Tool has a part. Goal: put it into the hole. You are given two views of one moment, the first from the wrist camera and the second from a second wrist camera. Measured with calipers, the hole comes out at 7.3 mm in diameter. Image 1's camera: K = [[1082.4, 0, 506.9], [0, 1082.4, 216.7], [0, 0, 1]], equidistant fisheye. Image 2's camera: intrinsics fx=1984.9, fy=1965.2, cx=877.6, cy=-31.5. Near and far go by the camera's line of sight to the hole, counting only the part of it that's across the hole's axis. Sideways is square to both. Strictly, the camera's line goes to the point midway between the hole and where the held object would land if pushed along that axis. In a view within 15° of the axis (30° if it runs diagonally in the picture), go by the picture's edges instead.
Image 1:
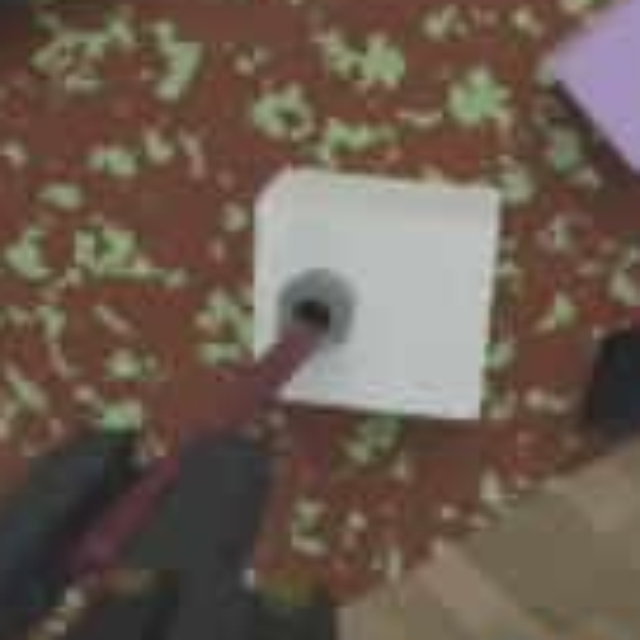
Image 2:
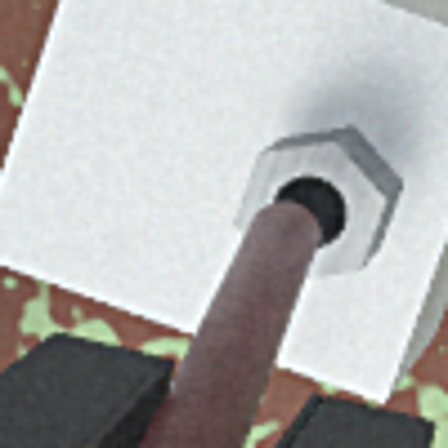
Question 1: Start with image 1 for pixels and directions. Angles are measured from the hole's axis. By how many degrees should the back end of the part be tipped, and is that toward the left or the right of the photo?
9°, toward the right.
